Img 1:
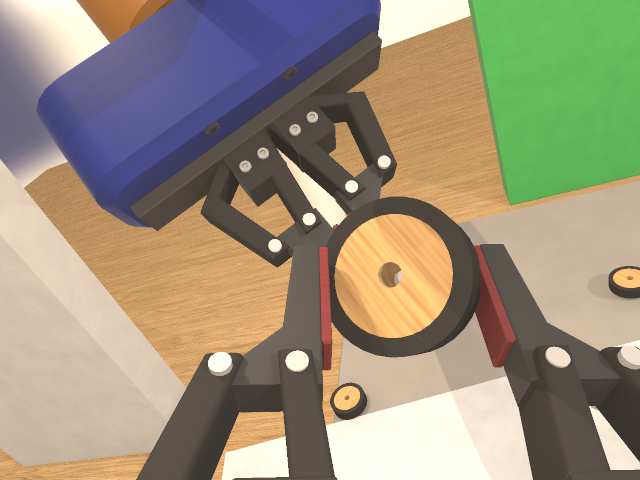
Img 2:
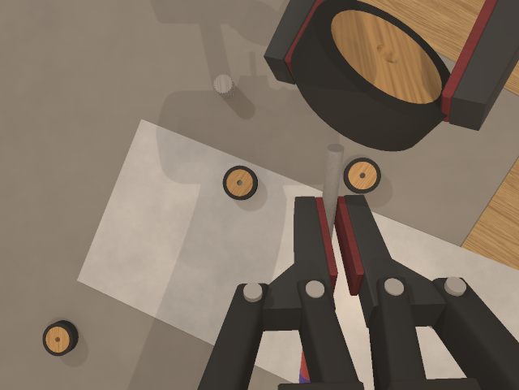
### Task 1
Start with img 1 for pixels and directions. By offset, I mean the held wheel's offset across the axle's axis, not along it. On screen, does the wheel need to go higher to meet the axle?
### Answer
Yes
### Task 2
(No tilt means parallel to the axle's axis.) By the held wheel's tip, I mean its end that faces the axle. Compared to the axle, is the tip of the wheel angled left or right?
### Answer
Right.
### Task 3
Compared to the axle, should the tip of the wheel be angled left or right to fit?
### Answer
Left.
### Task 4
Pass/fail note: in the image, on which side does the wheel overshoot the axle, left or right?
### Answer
Left
